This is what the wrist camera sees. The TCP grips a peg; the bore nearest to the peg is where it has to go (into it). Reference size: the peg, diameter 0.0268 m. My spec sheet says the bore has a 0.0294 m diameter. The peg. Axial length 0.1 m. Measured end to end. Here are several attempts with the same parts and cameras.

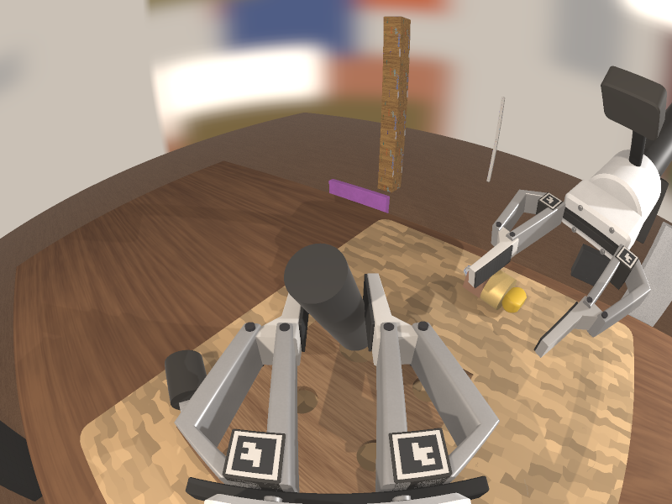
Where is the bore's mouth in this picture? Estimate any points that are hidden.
(359, 345)

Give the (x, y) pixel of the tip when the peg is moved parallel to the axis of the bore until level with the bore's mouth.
(355, 343)

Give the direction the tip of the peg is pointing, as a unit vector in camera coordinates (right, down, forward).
[0.22, 0.48, 0.85]

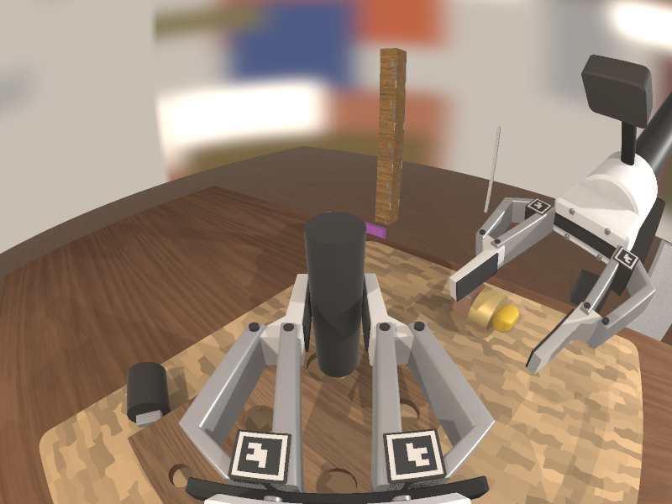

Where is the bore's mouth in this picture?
(328, 365)

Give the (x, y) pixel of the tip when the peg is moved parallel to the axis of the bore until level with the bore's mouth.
(337, 364)

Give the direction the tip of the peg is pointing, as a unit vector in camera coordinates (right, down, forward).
[0.02, 0.81, 0.58]

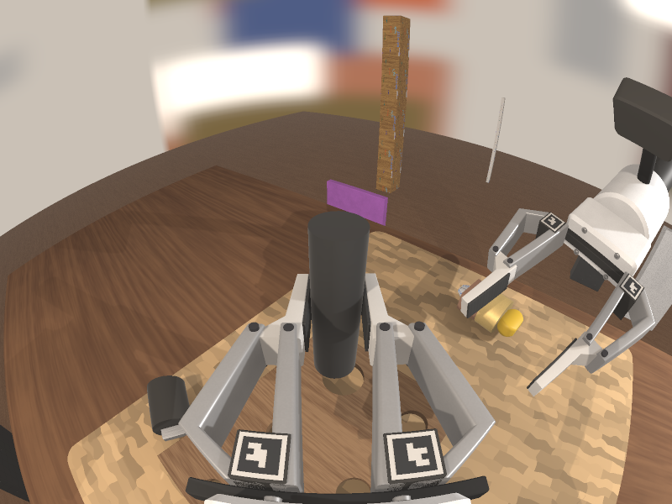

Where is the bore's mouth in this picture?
(343, 376)

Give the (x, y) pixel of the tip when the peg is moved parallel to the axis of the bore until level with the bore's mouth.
(334, 376)

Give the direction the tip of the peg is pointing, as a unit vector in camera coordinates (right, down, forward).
[-0.02, 0.83, 0.56]
